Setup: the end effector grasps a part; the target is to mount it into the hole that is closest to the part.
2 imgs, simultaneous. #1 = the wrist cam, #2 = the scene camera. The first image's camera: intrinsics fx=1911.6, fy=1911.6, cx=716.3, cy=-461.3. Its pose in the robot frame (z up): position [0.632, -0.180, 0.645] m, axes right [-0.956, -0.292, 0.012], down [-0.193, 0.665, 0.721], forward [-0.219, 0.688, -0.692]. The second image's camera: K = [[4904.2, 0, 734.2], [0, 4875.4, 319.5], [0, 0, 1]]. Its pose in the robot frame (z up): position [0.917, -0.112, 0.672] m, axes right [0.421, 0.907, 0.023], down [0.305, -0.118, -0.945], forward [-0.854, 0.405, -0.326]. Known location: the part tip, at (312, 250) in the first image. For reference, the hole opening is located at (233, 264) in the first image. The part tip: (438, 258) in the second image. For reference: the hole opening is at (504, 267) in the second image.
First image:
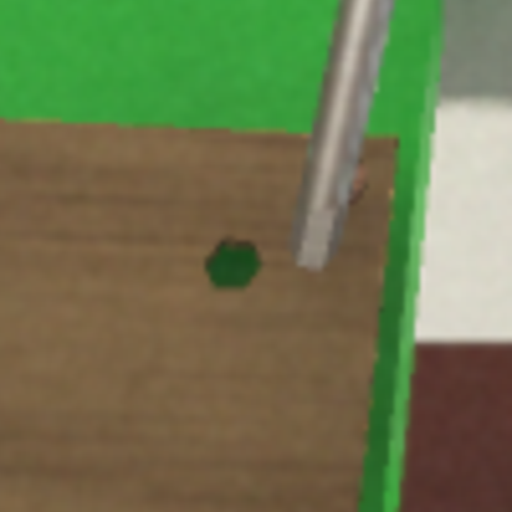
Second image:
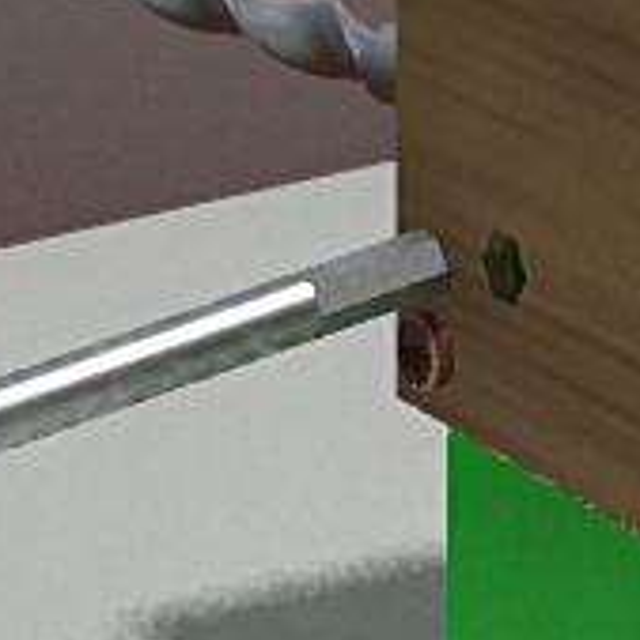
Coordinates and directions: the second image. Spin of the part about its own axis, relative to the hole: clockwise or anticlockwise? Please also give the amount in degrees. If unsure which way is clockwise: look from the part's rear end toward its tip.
0 deg

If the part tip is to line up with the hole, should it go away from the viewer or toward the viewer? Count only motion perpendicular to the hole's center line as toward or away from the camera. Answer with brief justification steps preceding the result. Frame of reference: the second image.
The second image: tip at (438, 258), hole at (504, 267)
The first image: tip at (312, 250), hole at (233, 264)
Let g be the gap along the axis, d the offset away from the second image's camera, and s the offset downward in the second image
s ≈ -1.5 mm
In the second image it looks 4.4 mm out along the axis: 0.86 g + 0.51 d = 4.4
In the first image it looks 7.6 mm across the axis (right is positive): 1.0 d - 0.09 s = 7.6
Solving: g = 0.7 mm, d = 7.5 mm
Final answer: Toward

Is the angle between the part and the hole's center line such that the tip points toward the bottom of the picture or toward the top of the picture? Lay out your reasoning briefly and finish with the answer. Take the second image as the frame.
Tip at (438, 258)
30 mm back along its center line: (38, 401)
If it were straight, that would be at (50, 331)
The difference has a component of 66.3 px toward the bottom of the picture
At about 14.92 px/mm, that's 66.3 / 14.92 = 4.4 mm
Its rear end leans asin(4.4 / 30) = 8° that way, so its tip points toward the top of the picture
Final answer: Up

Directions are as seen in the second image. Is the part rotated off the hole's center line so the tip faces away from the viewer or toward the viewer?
Toward

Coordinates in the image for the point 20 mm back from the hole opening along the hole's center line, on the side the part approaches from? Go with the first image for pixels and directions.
(220, 171)

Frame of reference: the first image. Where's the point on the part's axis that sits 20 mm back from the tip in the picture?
(340, 119)

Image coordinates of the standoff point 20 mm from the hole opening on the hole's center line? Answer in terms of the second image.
(247, 317)

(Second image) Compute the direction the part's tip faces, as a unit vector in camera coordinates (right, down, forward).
[0.87, -0.33, 0.36]

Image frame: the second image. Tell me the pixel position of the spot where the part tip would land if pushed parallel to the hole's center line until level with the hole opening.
(446, 257)

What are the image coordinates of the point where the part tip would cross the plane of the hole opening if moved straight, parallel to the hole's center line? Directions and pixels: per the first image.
(312, 253)
